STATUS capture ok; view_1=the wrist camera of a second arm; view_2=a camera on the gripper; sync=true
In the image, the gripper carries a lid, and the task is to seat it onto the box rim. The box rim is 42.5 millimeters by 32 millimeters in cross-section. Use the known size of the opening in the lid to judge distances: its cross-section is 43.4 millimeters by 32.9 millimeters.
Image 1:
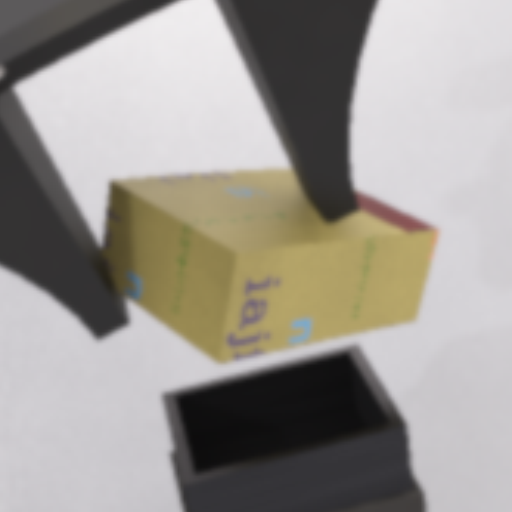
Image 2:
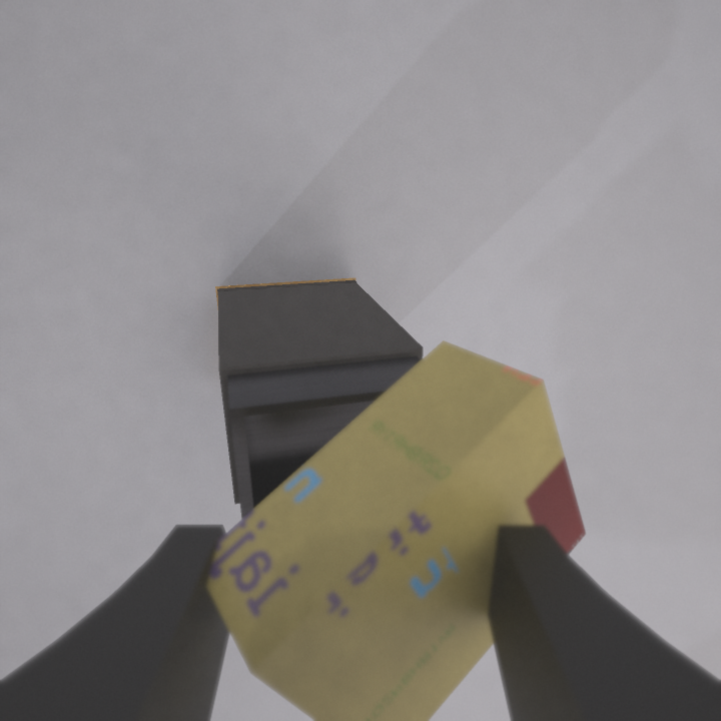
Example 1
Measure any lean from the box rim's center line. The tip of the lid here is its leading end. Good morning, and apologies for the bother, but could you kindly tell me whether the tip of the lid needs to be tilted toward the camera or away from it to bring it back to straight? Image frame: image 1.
Away
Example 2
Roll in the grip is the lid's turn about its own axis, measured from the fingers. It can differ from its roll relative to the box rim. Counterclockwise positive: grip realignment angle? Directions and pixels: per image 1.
-28.5°
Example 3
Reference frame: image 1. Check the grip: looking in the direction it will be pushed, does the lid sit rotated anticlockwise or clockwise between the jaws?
It sits rotated anticlockwise between the jaws.
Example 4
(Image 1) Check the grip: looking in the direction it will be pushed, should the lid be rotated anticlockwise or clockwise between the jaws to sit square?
It should be rotated clockwise between the jaws.
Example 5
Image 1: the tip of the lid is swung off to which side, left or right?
left
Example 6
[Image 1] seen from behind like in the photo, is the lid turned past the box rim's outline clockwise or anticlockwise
anticlockwise
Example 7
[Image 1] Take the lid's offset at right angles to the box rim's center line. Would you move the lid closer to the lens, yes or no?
Yes
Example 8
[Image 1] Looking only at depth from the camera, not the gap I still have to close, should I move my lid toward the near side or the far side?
Toward the near side.
